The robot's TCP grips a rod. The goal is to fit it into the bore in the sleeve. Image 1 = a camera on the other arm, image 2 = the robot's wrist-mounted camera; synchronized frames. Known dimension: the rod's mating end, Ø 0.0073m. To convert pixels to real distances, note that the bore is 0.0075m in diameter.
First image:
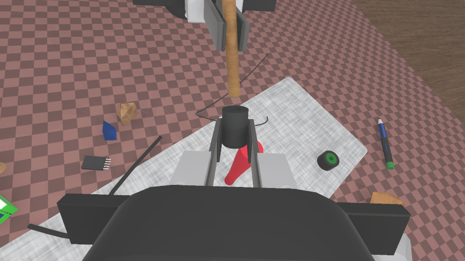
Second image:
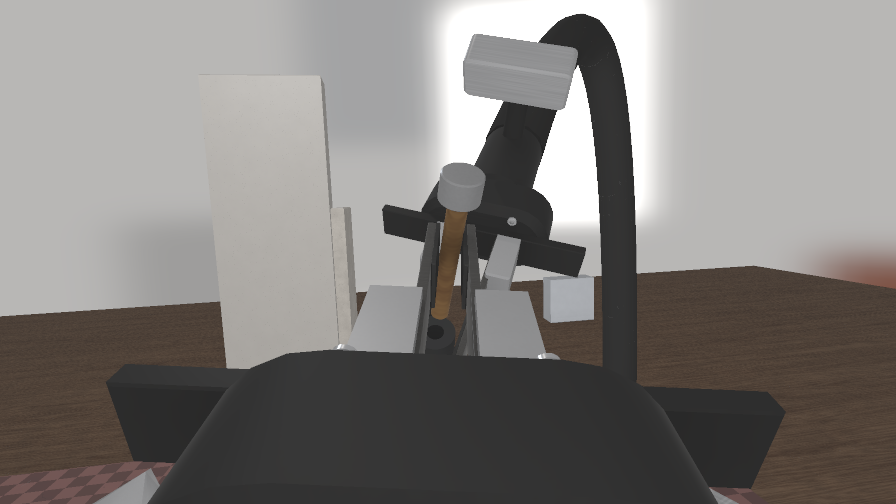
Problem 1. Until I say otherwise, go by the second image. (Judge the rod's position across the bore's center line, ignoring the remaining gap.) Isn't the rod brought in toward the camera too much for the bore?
No
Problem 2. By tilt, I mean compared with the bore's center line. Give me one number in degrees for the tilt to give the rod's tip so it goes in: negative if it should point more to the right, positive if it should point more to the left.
-6°
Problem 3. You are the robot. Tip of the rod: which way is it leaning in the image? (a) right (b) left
b
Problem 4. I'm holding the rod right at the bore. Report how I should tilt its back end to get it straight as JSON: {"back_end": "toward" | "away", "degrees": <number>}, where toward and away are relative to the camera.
{"back_end": "toward", "degrees": 3}
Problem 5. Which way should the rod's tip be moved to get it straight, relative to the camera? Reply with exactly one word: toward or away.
away
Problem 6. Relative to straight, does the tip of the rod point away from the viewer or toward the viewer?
toward
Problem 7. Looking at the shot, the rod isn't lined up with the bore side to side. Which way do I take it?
Left
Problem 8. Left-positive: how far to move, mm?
2 mm
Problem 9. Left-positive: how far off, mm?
-2 mm
